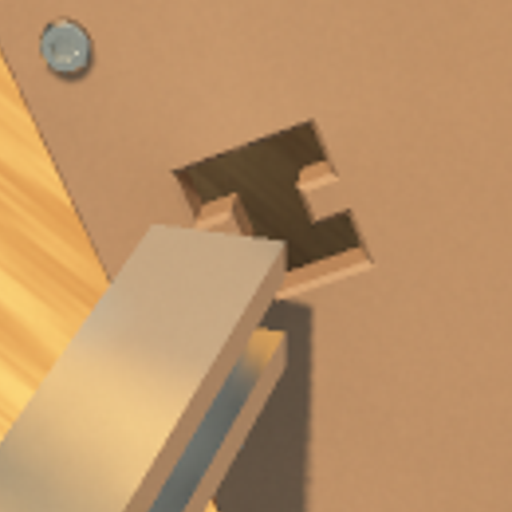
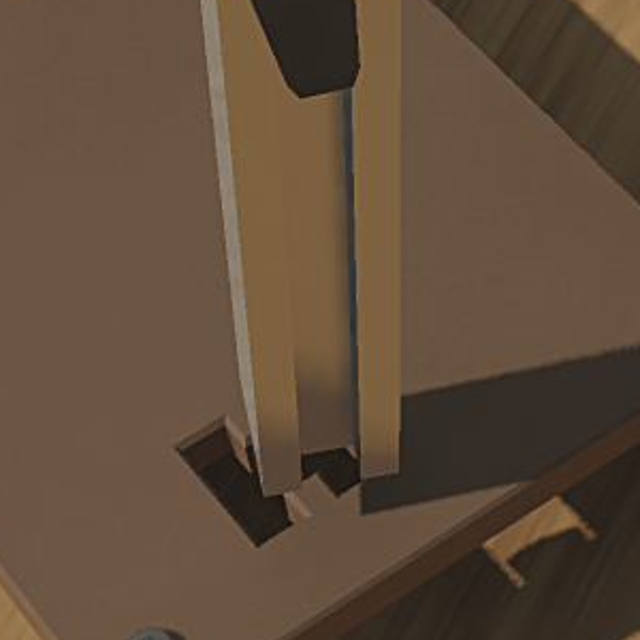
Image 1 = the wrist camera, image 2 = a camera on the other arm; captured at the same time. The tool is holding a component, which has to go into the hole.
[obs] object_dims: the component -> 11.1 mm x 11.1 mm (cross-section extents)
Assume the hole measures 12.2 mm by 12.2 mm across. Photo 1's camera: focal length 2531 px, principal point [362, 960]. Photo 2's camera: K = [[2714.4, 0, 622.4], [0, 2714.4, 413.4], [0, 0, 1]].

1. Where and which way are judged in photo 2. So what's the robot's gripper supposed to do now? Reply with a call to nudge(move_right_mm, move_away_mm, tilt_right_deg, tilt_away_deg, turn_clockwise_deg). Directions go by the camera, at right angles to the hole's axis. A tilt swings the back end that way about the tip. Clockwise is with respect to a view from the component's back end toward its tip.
nudge(-3.6, 3.2, -4, 9, -24)
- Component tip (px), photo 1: [221, 293]
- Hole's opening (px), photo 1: [271, 220]
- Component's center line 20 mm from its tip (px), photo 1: [147, 412]
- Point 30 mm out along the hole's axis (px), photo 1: [224, 375]
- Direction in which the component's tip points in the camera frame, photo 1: [0.24, -0.64, 0.73]
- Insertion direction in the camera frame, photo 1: [0.09, -0.61, 0.79]
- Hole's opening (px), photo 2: [281, 456]
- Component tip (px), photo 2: [319, 427]
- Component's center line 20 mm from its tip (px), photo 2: [312, 304]
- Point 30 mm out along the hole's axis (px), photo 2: [229, 228]
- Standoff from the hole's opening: 7.2 mm
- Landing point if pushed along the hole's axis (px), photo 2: [329, 477]
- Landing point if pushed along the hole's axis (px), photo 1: [232, 259]
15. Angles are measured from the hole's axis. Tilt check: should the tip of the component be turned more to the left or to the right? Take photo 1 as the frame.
left
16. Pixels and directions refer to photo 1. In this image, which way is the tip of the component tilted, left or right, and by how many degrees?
Right, 7 degrees
